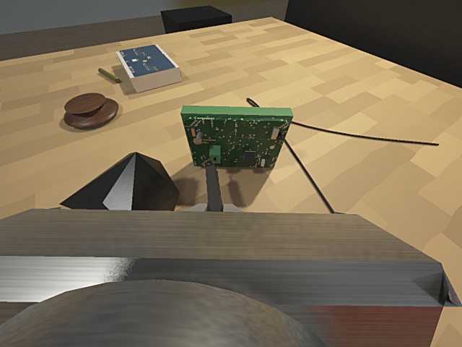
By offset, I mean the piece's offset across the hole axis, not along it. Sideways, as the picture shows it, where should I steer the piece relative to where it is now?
Further right
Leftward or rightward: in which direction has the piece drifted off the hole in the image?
Leftward
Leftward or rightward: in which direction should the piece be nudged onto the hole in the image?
Rightward
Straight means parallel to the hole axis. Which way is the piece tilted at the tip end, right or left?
Left
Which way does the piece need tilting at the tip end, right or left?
Right
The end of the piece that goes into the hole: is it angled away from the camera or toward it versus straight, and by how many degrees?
Away from the camera, 9°
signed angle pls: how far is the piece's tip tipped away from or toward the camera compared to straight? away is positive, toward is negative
+9°
